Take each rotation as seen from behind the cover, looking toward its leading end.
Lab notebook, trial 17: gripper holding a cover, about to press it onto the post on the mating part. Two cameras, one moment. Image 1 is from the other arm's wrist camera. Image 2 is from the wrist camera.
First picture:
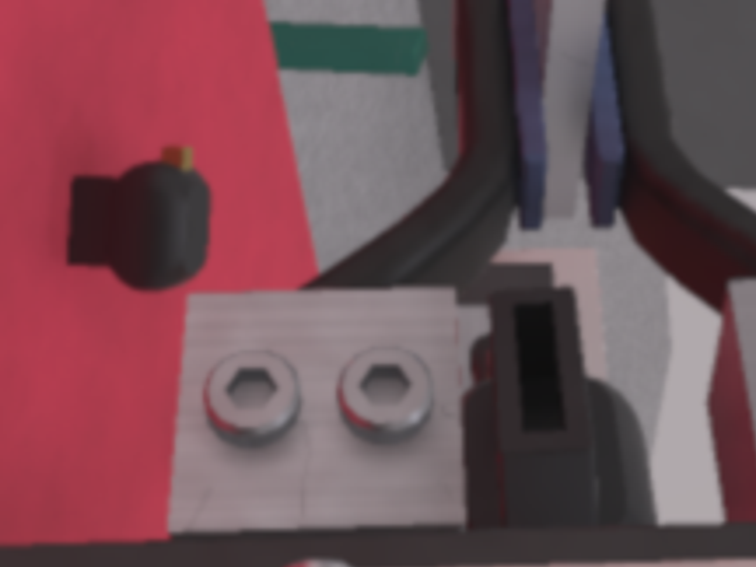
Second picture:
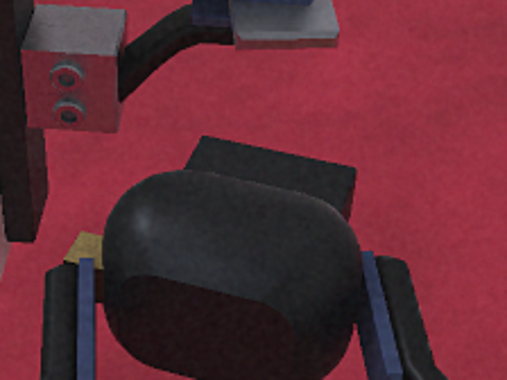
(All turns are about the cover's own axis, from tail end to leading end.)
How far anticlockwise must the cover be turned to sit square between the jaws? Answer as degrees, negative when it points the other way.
0.7
